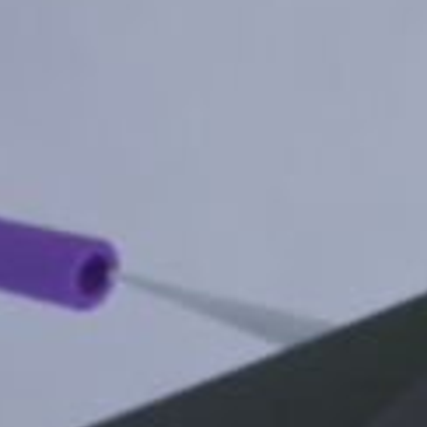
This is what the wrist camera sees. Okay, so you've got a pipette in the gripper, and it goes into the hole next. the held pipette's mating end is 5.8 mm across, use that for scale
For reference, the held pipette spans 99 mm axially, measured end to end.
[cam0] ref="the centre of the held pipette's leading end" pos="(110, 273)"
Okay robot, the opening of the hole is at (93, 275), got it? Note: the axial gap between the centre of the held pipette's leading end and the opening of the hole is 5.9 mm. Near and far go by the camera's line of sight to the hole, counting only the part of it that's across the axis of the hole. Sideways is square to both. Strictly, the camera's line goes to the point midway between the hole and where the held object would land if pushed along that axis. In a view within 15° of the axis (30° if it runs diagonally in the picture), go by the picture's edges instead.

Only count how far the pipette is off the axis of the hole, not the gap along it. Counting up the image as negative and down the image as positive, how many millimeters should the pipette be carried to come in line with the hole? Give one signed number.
+0.8 mm

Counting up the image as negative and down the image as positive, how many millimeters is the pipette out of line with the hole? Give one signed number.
-0.8 mm

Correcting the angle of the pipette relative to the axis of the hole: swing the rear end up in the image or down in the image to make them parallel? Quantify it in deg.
up, 4°

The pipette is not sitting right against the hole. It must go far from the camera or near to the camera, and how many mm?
Far from the camera, by 3.0 mm.

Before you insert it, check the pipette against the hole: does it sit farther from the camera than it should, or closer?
Closer
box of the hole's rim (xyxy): [77, 254, 109, 296]
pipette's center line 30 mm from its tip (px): (266, 323)
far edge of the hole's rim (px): (107, 278)
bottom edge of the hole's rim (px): (86, 296)
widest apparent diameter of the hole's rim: 44 px
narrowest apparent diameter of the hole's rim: 29 px
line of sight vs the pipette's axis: 49°
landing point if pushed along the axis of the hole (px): (82, 267)
